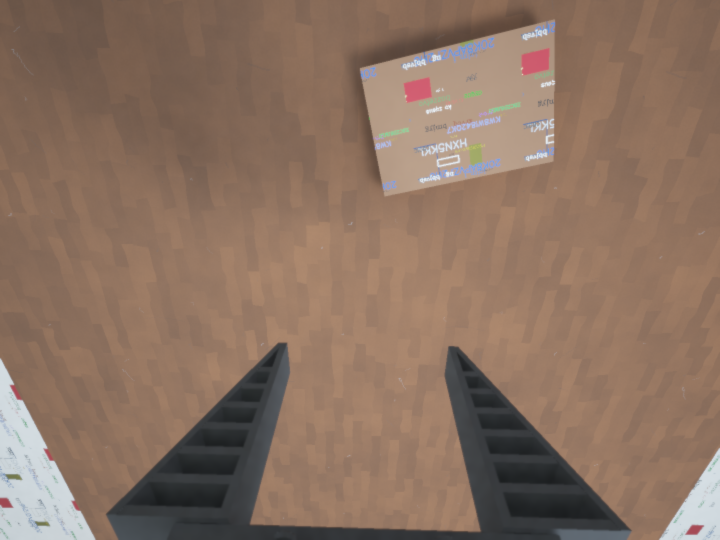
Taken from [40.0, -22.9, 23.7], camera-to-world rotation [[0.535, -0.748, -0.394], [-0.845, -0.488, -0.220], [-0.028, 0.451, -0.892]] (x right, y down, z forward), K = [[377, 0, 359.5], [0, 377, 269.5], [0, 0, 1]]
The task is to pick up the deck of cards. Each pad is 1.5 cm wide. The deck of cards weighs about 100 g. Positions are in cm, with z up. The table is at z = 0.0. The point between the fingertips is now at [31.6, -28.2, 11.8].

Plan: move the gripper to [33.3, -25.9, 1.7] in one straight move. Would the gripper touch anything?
No

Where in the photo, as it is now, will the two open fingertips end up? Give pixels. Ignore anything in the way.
[301, 213] and [405, 215]
